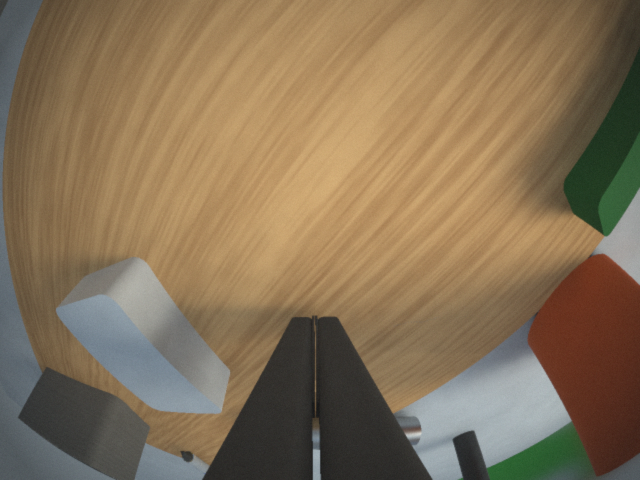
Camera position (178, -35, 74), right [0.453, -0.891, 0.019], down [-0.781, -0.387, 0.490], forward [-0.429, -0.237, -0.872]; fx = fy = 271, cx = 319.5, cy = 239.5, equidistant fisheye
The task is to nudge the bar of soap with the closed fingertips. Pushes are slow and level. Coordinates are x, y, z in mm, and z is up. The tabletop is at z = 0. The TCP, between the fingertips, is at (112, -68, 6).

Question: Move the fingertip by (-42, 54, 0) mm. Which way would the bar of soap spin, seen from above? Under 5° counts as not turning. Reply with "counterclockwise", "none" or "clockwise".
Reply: none

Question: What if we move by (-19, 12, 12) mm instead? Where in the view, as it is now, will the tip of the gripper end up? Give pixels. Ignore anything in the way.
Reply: (262, 369)
